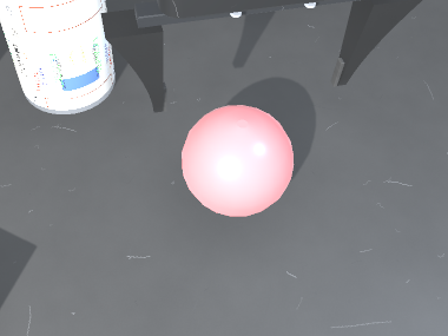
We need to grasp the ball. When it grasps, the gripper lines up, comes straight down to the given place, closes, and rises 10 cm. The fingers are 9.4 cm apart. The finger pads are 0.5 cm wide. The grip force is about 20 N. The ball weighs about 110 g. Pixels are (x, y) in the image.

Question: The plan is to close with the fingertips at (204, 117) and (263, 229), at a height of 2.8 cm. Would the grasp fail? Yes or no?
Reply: No
